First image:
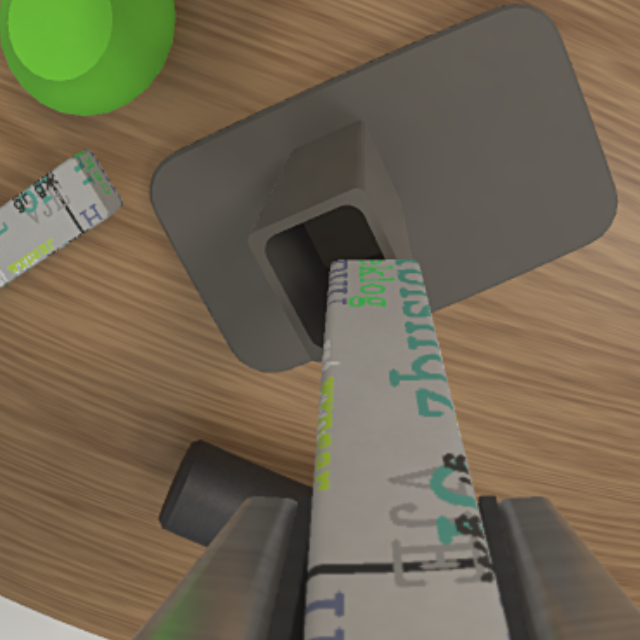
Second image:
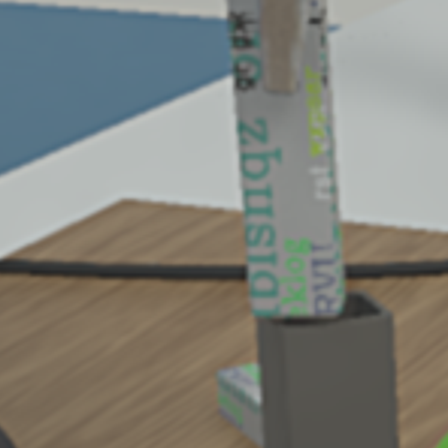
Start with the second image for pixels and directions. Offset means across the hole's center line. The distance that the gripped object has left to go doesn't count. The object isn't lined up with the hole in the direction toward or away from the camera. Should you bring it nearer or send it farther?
Farther

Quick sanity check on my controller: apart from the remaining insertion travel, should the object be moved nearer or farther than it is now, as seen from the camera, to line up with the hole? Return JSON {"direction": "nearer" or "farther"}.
{"direction": "farther"}

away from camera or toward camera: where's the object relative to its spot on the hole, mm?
toward camera, 4.8 mm

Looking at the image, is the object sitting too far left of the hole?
Yes

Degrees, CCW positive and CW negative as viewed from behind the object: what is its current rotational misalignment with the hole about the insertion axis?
-24°

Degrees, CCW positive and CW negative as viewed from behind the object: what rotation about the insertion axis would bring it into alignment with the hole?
24°
